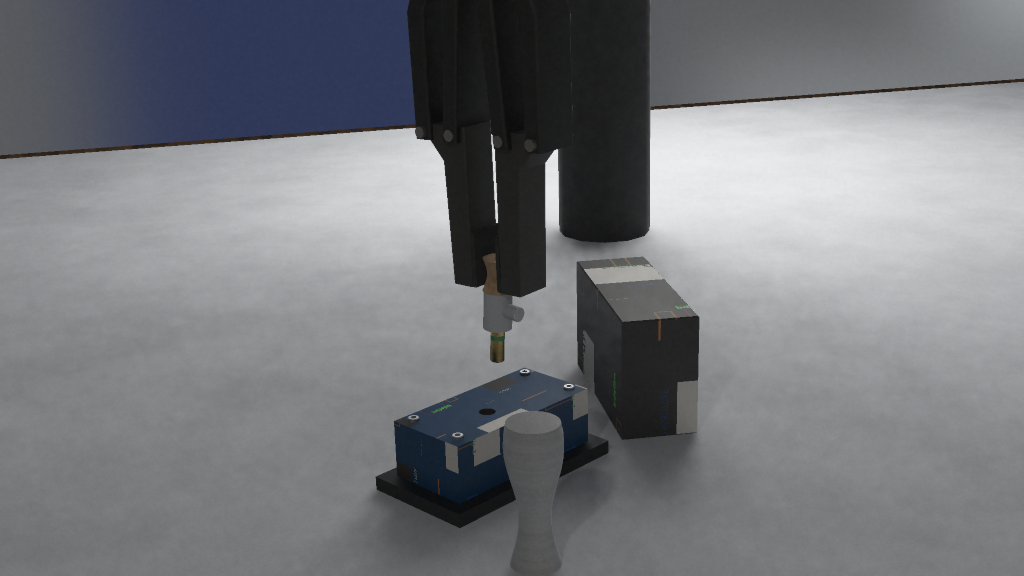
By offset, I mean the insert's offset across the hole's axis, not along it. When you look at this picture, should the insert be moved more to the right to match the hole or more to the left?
left
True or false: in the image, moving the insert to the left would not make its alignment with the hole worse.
True
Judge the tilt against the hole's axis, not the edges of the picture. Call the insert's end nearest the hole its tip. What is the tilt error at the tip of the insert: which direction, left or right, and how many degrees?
Left, 2°
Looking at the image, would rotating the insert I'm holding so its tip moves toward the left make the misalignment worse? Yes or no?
Yes
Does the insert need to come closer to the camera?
Yes.
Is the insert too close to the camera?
No.
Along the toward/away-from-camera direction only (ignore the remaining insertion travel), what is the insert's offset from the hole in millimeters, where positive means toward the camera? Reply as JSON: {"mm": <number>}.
{"mm": -4.3}
